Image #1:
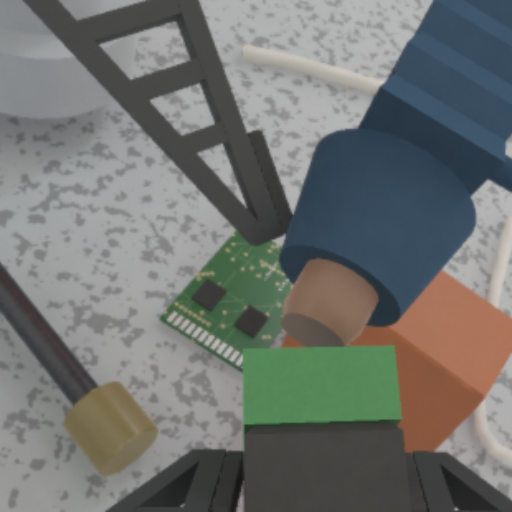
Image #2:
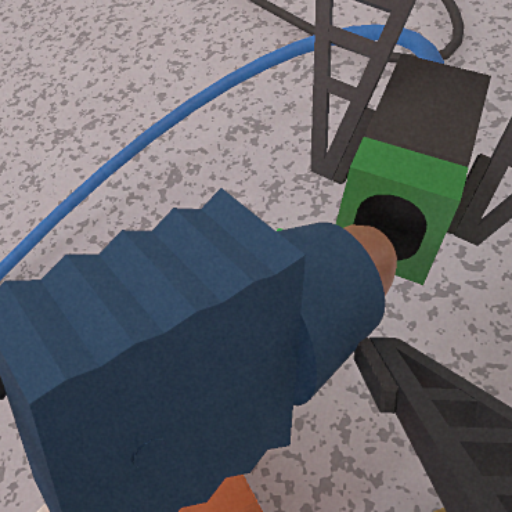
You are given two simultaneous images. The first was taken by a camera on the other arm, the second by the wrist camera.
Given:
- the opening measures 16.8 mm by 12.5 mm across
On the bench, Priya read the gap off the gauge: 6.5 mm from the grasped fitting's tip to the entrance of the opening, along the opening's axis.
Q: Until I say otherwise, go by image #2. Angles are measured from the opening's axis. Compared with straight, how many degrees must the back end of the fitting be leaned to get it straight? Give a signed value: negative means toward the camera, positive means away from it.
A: +2°

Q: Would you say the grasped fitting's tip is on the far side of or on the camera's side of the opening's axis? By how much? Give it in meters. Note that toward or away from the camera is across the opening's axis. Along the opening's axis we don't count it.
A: 0.002 m to the far side

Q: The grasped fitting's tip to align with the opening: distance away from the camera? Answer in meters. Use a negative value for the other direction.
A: -0.002

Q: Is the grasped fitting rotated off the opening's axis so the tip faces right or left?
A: Right

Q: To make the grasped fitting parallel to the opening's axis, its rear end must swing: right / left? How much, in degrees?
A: 31° right

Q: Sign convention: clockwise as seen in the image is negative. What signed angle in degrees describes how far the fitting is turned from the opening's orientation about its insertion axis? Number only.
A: 9

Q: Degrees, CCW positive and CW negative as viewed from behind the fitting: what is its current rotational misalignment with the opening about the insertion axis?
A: 9°

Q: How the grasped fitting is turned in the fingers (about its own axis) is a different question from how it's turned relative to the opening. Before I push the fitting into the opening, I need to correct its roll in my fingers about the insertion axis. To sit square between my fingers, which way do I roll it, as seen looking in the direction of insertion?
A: Clockwise

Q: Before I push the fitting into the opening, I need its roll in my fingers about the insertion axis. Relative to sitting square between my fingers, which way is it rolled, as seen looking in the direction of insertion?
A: Counterclockwise

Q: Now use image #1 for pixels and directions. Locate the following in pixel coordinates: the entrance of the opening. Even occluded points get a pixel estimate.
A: x=311, y=375

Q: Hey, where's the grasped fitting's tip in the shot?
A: x=311, y=334

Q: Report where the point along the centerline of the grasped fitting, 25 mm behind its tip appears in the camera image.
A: x=387, y=201

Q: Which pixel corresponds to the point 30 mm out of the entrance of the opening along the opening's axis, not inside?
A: x=301, y=187

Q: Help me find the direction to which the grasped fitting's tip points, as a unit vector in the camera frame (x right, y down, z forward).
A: [-0.46, 0.79, -0.39]

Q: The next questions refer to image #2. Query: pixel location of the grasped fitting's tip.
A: x=374, y=258

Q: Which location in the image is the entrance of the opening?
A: x=388, y=228

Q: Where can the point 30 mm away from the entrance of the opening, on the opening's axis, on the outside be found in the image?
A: x=343, y=358

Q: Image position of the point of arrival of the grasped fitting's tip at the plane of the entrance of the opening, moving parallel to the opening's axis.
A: x=383, y=233

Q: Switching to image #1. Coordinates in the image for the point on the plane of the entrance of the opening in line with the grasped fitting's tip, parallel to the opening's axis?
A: x=314, y=378
